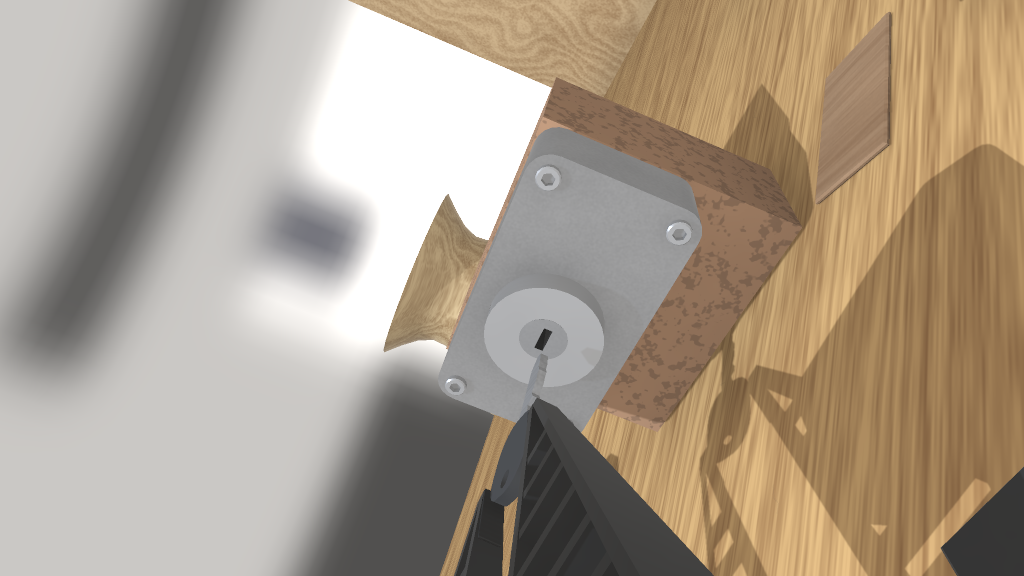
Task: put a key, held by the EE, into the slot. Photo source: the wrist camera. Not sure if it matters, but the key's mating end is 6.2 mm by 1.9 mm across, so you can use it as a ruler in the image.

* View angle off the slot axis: 35°
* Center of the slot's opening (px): (543, 339)
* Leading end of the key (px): (542, 356)
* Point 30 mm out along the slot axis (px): (529, 421)
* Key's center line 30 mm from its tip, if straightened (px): (528, 445)
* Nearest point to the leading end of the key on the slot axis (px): (540, 356)
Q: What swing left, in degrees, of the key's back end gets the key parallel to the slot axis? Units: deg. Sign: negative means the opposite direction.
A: -4
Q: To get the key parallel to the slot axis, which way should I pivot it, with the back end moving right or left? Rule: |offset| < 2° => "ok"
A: Right
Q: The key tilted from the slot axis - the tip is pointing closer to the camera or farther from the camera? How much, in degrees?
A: Closer, 15°
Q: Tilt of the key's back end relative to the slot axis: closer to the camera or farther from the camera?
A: Farther
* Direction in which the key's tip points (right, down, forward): [0.23, -0.70, 0.68]
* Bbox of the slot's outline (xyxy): [534, 328, 552, 350]
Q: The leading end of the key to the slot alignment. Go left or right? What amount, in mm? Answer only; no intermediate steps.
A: Left, 0.6 mm
